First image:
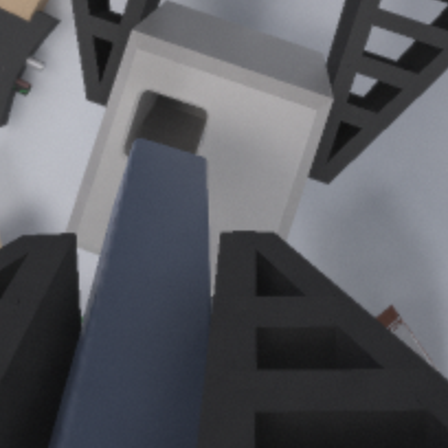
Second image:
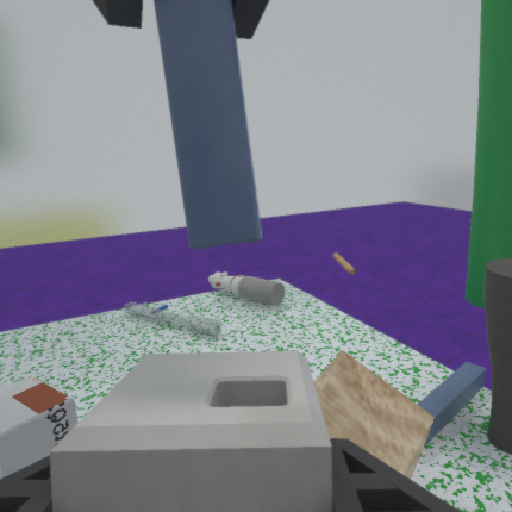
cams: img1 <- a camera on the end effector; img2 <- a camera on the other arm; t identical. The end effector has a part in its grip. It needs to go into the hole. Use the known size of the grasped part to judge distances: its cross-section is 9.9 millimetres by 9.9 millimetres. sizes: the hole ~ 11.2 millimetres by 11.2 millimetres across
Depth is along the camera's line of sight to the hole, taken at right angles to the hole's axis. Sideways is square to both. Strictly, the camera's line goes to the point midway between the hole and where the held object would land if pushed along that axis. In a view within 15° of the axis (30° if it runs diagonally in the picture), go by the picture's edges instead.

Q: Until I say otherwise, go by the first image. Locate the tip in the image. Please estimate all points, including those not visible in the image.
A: (160, 183)
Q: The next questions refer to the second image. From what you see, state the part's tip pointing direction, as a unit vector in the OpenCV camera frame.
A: [0.13, 0.99, 0.08]
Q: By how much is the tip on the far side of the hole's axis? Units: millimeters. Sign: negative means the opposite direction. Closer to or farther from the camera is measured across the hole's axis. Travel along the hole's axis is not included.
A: -1.1
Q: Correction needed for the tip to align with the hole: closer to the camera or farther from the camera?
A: Farther
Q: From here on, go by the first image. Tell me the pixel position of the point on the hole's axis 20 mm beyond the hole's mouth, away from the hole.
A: (141, 179)
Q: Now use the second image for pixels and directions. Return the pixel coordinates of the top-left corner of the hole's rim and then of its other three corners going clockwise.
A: (218, 378), (285, 376), (288, 404), (208, 405)
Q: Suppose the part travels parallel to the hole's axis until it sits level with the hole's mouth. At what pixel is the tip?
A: (232, 393)
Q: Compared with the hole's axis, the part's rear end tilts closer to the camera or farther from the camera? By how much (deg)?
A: Closer, 1°
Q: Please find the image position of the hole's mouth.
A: (250, 389)
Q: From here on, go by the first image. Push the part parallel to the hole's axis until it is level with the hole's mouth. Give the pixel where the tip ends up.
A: (183, 131)
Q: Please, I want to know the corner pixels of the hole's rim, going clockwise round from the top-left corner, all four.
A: (142, 88), (209, 111), (187, 179), (120, 155)
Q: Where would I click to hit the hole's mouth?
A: (165, 134)
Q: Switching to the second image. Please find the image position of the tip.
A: (228, 243)
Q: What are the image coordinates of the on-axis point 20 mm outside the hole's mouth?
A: (247, 259)
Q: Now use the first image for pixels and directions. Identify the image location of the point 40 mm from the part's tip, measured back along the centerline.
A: (136, 372)
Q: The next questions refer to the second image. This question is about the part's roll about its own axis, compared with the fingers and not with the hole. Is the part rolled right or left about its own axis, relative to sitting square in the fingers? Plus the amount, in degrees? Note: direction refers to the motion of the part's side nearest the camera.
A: Left, 19°
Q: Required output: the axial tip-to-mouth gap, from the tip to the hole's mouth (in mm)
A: 22.4 mm
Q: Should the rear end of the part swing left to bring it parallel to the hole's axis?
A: No
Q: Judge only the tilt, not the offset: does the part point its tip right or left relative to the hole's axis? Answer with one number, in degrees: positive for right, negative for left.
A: 7
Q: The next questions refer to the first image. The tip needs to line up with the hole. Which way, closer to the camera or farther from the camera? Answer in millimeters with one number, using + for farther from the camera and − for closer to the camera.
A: 1.6
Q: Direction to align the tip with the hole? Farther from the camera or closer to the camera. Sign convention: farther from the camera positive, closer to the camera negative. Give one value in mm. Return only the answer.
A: 1.6
